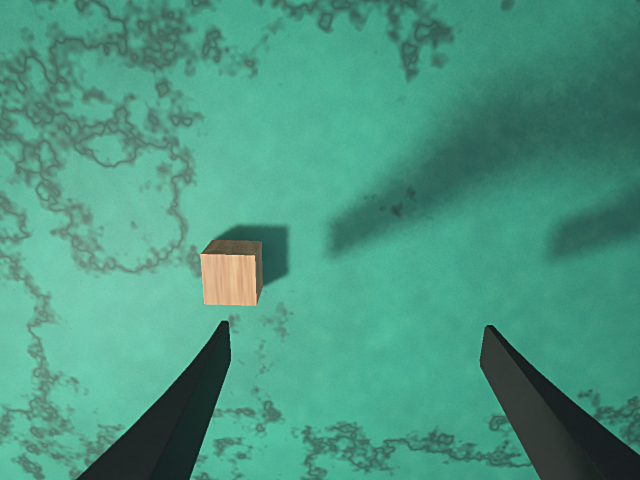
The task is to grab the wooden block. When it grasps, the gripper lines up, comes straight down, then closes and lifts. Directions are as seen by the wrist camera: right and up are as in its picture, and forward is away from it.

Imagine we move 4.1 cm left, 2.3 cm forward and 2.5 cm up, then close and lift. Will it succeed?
No.

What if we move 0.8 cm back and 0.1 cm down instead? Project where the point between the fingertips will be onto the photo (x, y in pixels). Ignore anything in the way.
(357, 349)

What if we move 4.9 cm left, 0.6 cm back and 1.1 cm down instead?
(211, 378)
